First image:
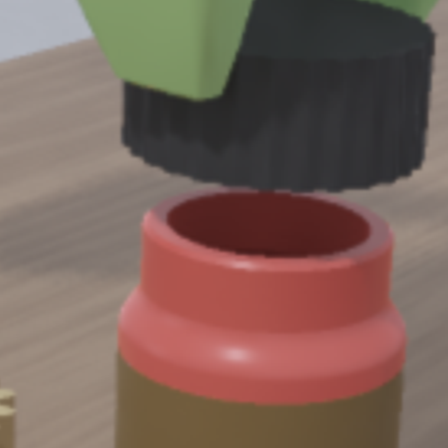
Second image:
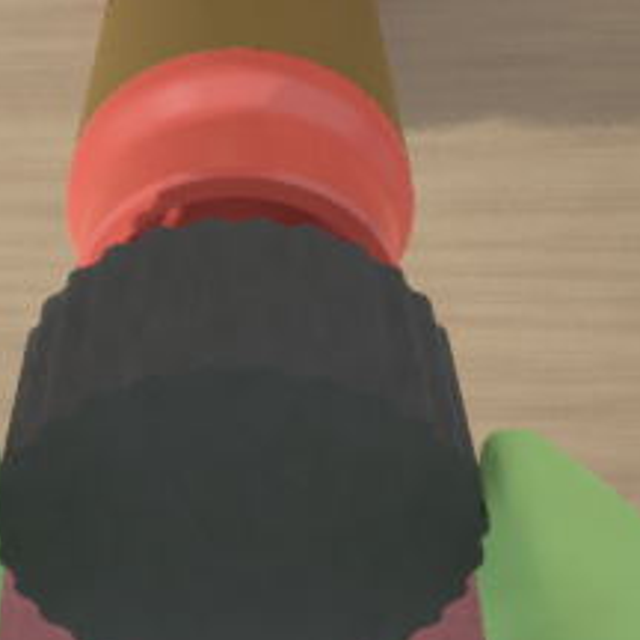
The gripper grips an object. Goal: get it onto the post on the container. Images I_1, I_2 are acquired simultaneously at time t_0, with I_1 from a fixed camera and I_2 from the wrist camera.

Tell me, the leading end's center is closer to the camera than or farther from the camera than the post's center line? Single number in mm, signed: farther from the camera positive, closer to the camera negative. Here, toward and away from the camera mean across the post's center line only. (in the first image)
-0.1
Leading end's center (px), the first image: (273, 146)
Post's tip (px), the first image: (269, 223)
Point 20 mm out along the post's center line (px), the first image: (277, 79)
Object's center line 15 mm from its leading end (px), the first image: (280, 35)
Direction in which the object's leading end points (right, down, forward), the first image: [-0.09, 0.92, 0.38]
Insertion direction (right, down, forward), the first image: [-0.08, 0.92, 0.39]
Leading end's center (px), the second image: (236, 385)
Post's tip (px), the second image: (238, 305)
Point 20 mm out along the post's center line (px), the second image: (237, 464)
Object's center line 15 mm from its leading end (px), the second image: (237, 522)
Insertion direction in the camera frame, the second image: [0.04, -0.55, 0.84]
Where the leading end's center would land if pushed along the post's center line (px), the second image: (237, 306)
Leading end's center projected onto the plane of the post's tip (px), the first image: (269, 223)
